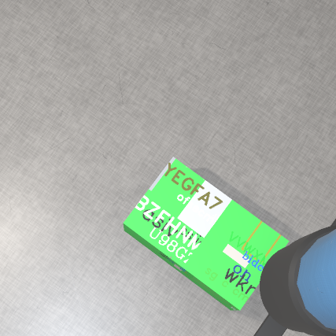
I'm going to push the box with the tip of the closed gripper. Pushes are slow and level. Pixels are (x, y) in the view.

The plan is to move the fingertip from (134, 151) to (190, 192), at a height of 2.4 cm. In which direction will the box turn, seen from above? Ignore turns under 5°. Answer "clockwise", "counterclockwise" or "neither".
clockwise

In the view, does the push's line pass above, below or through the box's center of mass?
Above it

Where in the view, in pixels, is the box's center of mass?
(202, 235)

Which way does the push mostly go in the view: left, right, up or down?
right
